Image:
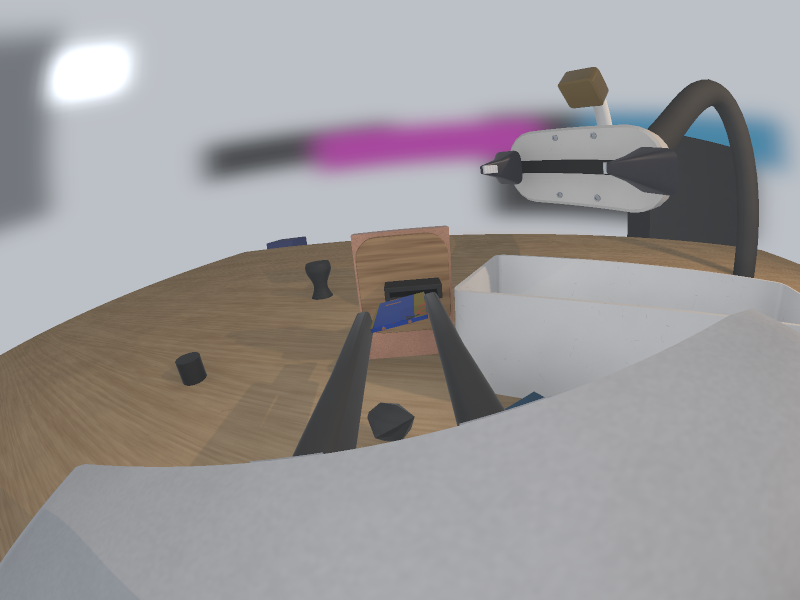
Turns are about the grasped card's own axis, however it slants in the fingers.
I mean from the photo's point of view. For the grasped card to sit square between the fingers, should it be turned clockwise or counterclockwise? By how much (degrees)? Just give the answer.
0°
